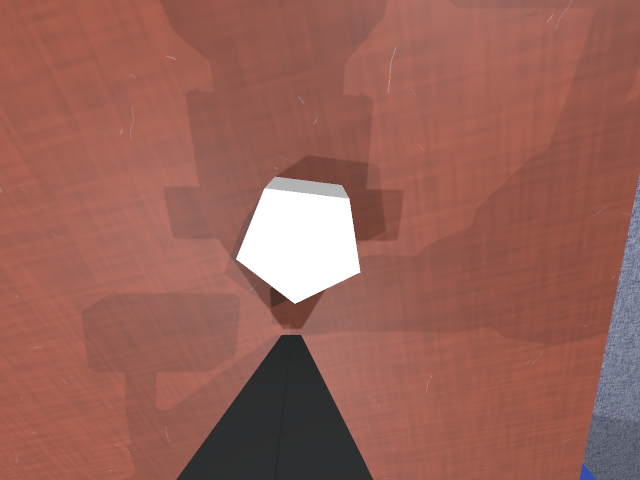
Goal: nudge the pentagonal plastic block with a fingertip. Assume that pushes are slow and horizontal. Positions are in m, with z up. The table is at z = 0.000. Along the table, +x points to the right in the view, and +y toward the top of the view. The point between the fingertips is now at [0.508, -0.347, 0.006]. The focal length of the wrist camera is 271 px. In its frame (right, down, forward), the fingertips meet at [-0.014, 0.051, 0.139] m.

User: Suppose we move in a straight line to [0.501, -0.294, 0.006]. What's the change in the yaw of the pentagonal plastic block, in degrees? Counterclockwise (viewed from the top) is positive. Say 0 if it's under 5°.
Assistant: -17

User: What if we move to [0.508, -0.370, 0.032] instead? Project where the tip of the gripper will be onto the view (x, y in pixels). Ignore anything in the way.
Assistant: [289, 421]

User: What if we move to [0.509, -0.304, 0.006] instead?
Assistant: [289, 265]

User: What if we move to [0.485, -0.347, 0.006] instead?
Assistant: [246, 341]
